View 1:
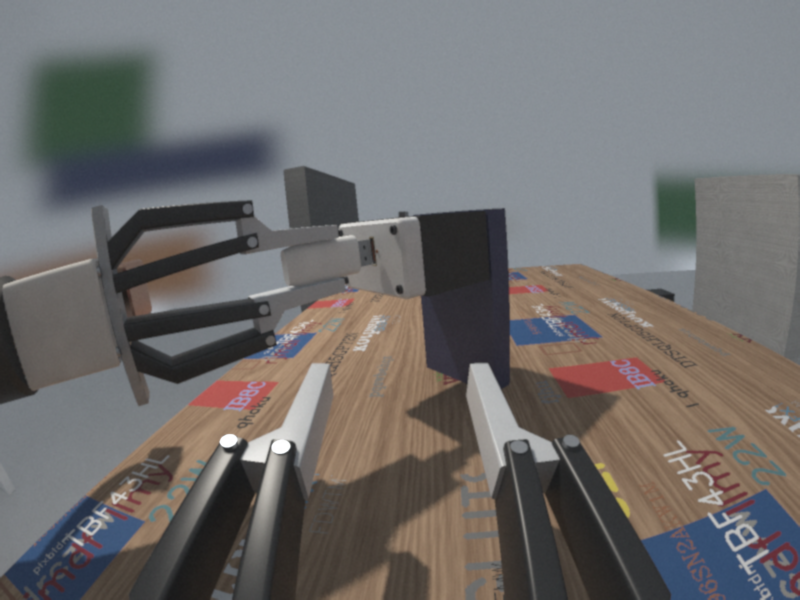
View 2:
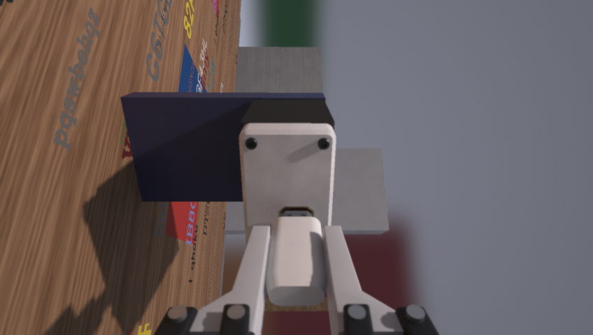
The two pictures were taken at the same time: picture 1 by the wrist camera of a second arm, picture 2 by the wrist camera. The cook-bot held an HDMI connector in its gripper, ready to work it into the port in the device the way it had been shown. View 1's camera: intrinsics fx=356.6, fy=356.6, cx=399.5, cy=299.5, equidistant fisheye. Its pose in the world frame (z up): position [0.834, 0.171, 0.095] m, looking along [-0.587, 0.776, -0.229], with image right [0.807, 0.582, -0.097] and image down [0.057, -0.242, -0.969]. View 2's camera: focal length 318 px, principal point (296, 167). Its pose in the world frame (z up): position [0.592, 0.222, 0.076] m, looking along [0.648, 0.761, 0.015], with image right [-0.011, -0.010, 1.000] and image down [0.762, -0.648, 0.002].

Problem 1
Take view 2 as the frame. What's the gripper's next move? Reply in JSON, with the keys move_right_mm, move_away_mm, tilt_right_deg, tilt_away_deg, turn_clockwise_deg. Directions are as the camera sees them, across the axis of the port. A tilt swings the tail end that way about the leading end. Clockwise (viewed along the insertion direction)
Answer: {"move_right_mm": 0.0, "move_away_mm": 0.1, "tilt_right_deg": 1, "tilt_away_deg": 0, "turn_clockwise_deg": 0}
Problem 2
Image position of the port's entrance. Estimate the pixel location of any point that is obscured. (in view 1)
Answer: (372, 251)
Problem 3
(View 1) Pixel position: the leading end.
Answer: (369, 251)
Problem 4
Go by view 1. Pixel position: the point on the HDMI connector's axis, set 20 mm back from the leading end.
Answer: (337, 257)
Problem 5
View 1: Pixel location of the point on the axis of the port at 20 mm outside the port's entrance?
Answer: (340, 256)
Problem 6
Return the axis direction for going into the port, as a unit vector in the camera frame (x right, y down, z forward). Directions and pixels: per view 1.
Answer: [0.80, -0.21, 0.57]
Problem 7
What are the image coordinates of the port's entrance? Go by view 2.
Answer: (296, 212)
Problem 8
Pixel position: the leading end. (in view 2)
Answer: (296, 214)
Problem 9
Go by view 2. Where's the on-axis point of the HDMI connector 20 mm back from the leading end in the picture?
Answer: (296, 240)
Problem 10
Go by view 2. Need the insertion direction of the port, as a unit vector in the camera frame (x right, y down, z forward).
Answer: [-0.01, -0.39, 0.92]
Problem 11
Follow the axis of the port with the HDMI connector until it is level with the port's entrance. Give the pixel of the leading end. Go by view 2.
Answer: (296, 212)
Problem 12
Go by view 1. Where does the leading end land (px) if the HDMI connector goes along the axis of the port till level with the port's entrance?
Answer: (371, 251)
